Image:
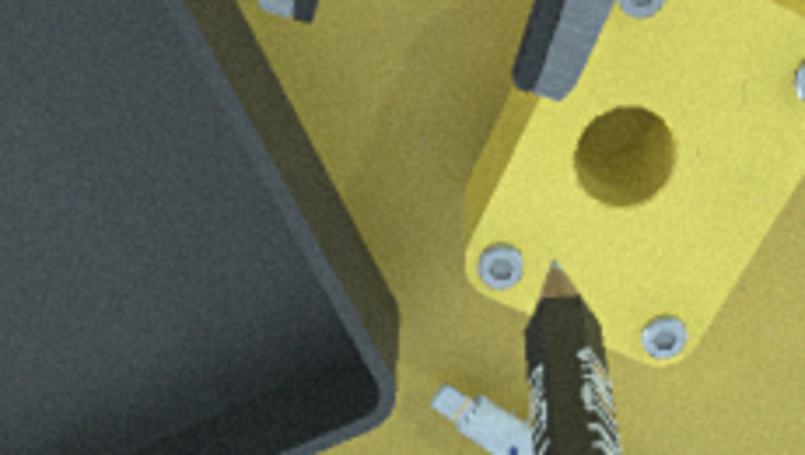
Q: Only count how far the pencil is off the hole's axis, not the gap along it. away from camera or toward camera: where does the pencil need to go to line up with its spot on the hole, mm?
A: toward camera, 5.2 mm
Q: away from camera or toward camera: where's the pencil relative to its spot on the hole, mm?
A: away from camera, 5.2 mm
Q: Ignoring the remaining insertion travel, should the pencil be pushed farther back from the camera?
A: No.
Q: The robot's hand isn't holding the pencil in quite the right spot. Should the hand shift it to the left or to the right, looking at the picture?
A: It should shift it to the right.
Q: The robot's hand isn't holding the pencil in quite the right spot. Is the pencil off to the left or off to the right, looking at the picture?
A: It's off to the left.
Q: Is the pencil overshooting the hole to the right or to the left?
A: left
